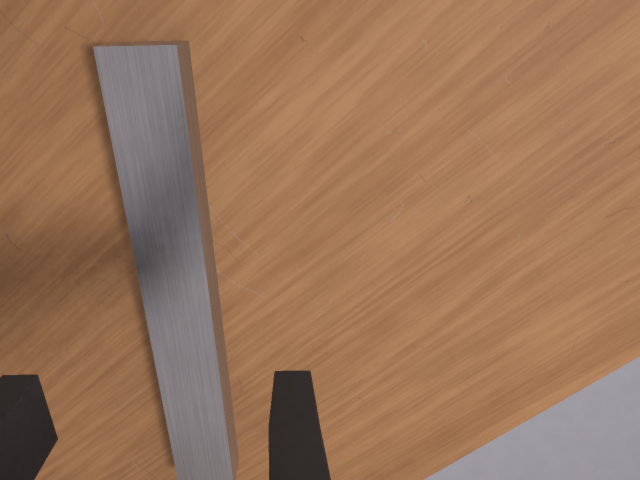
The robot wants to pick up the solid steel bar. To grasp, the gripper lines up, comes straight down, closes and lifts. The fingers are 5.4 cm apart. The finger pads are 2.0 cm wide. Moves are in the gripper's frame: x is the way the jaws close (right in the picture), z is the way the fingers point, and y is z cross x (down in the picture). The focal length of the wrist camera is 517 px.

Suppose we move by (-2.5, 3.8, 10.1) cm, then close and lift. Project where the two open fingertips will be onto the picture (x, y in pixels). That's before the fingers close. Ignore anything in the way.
(118, 309) and (239, 307)

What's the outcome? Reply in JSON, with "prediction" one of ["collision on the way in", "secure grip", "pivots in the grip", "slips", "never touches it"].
{"prediction": "secure grip"}

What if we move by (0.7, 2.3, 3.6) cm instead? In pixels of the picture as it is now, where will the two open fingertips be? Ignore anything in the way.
(139, 381) and (308, 378)
